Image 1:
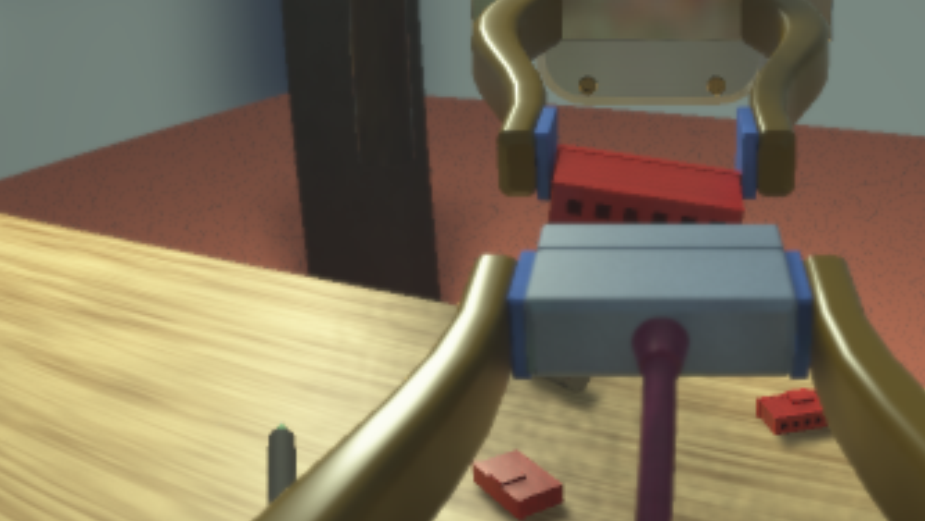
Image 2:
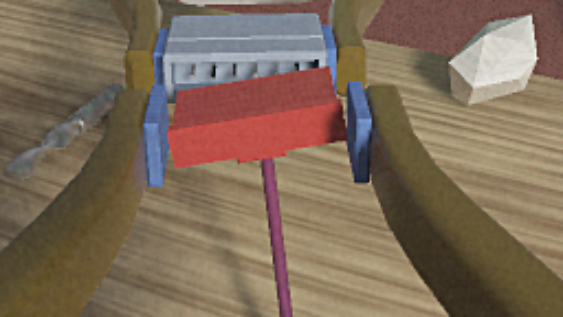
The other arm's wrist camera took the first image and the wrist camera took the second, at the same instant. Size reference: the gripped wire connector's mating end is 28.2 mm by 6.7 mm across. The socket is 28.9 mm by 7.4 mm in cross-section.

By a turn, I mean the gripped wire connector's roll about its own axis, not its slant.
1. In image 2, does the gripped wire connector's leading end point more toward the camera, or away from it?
Away
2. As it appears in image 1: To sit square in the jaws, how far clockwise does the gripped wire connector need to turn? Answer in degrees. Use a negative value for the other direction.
-9
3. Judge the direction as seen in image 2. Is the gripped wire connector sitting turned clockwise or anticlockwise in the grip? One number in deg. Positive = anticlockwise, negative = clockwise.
+9
